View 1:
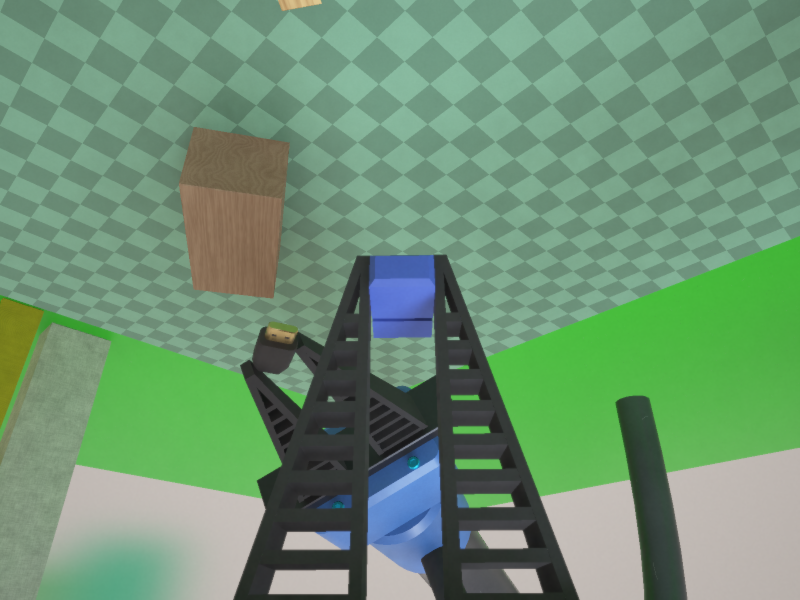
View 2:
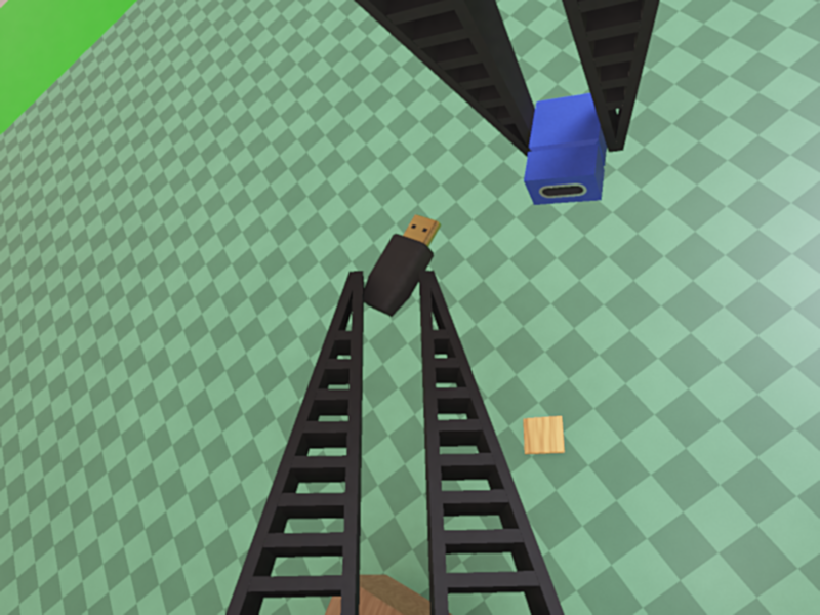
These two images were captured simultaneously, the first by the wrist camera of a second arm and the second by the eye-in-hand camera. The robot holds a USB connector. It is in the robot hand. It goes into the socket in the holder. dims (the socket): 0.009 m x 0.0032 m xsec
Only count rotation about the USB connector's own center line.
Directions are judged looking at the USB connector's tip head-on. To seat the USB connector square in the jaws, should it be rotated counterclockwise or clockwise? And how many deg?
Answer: counterclockwise, 34°
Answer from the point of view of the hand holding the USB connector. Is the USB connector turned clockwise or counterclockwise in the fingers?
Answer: counterclockwise
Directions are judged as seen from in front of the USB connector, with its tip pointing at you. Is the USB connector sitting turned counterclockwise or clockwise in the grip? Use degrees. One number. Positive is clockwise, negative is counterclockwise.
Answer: 34
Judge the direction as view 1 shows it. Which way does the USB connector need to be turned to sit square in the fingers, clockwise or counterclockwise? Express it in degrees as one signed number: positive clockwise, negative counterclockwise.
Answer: -34
